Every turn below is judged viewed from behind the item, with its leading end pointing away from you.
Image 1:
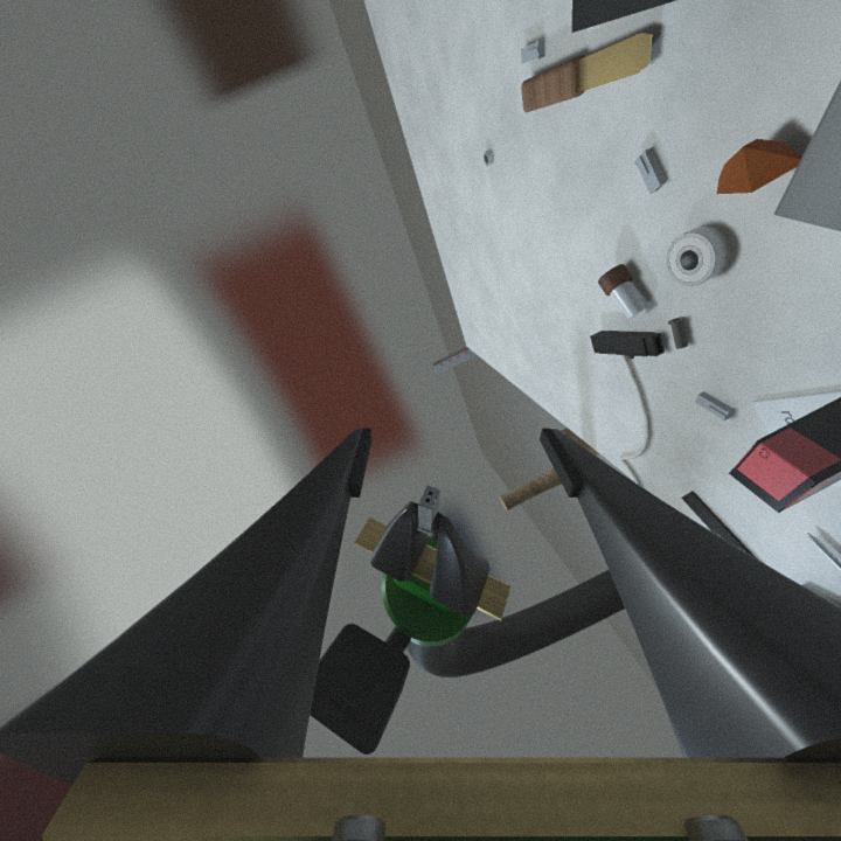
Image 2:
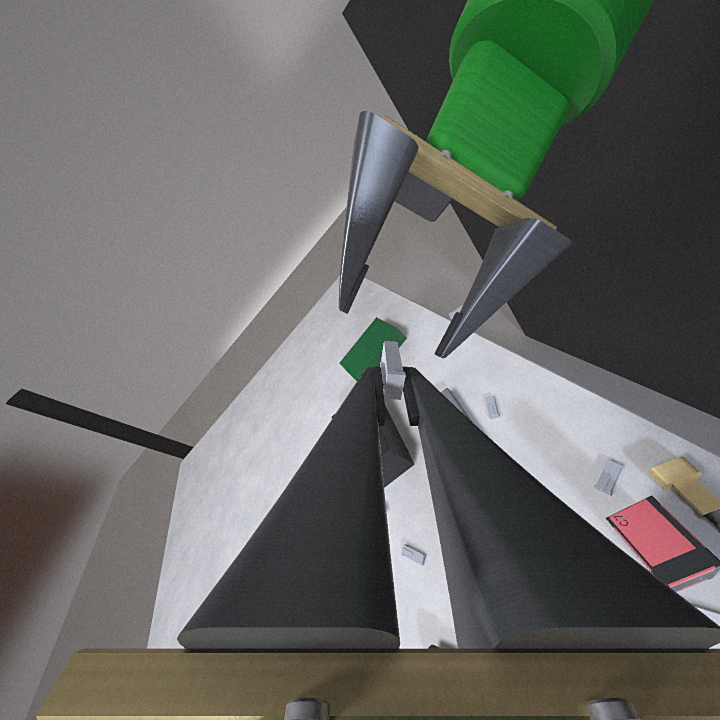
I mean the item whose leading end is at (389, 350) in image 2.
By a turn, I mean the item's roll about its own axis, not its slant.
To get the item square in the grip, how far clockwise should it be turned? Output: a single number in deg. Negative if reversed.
-4
